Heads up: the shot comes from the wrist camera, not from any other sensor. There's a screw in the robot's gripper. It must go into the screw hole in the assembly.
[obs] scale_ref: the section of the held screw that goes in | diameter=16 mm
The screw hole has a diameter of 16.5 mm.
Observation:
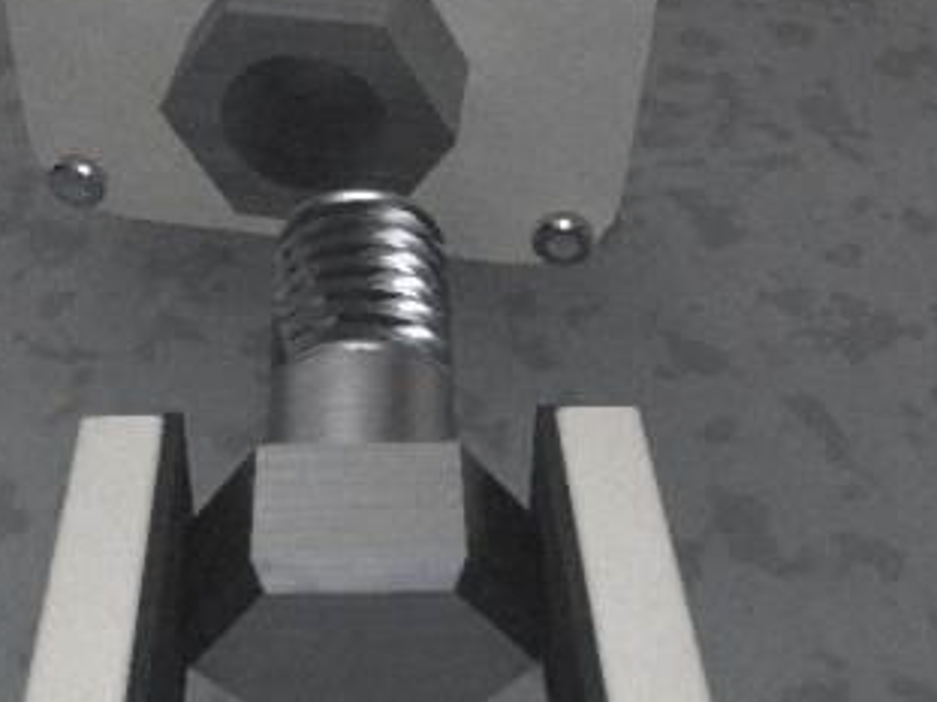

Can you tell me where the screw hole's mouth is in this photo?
[305, 126]
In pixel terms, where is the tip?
[360, 242]
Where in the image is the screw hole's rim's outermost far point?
[290, 188]
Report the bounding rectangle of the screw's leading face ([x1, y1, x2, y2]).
[282, 188, 438, 292]
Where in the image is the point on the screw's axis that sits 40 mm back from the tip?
[363, 660]
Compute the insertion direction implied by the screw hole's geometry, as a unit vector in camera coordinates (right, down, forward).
[0.16, -0.62, 0.77]
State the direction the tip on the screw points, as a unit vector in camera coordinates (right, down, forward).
[0.00, -0.69, 0.72]
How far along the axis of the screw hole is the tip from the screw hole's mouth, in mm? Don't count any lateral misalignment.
8.4 mm
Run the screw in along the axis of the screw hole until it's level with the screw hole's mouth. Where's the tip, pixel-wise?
[374, 183]
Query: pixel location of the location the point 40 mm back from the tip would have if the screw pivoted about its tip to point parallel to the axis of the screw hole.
[273, 628]
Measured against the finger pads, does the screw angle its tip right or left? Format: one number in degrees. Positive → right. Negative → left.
1
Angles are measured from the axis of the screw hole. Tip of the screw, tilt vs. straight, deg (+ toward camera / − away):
3°
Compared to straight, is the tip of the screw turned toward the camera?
Yes
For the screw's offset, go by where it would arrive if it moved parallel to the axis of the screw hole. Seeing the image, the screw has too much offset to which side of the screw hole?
The right
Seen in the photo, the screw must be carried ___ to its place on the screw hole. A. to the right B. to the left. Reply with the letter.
B
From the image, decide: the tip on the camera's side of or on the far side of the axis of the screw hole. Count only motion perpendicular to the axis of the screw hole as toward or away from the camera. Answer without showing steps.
far side
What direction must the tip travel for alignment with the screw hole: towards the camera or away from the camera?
towards
